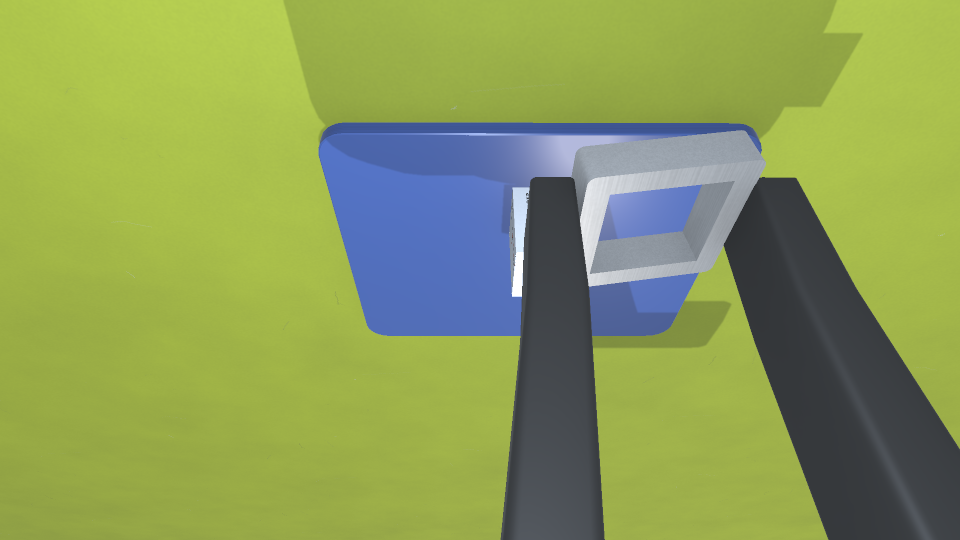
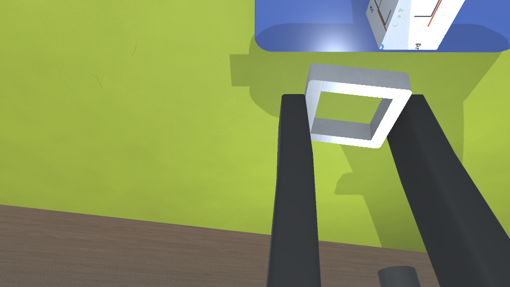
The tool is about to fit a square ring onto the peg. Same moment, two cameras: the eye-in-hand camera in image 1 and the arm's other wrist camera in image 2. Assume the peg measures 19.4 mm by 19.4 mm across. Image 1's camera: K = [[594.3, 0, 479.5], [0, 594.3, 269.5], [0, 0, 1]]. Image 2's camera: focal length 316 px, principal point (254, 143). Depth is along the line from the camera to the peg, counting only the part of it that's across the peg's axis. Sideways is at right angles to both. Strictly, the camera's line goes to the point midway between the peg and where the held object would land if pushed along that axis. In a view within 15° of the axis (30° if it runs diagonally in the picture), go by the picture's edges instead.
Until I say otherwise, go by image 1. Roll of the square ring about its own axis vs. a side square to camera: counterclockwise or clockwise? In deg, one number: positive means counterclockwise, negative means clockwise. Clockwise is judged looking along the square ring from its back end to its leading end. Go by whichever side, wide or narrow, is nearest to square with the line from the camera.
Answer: -28
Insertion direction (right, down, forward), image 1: [-0.01, -0.81, 0.59]
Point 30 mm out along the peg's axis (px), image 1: (562, 383)

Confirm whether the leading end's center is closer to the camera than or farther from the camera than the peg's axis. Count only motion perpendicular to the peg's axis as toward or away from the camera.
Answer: Closer

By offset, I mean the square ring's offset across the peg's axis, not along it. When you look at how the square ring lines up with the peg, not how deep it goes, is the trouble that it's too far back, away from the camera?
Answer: No
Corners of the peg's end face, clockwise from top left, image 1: (516, 252), (596, 252), (584, 296), (511, 296)
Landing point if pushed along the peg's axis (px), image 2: (346, 95)

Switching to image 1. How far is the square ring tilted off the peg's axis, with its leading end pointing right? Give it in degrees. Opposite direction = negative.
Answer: -9

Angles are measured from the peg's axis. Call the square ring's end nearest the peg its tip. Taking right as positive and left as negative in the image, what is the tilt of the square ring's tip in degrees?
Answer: -9°
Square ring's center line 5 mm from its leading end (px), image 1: (651, 217)
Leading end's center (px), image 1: (643, 199)
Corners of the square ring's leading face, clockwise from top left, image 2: (310, 62), (410, 72), (377, 132), (298, 122)
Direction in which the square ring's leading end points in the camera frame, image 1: [-0.16, -0.79, 0.60]
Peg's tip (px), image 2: (420, 23)
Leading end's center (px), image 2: (347, 100)
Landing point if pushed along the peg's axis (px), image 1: (641, 189)
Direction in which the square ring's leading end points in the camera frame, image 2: [0.14, -0.81, 0.57]
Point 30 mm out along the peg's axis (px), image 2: (457, 92)
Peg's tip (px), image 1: (551, 275)
